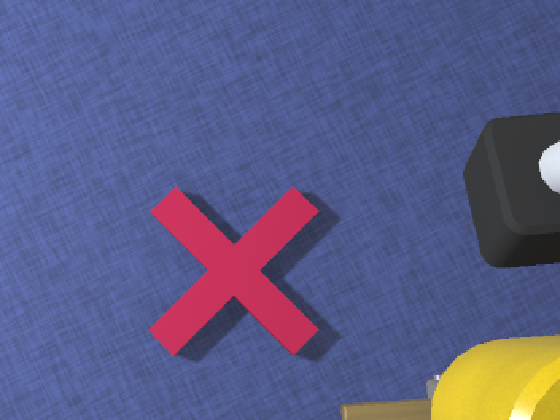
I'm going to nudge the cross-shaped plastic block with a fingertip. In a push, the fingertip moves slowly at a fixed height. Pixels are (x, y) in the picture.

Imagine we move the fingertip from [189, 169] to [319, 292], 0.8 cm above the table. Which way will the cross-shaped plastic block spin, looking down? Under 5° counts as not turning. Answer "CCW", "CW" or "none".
CW
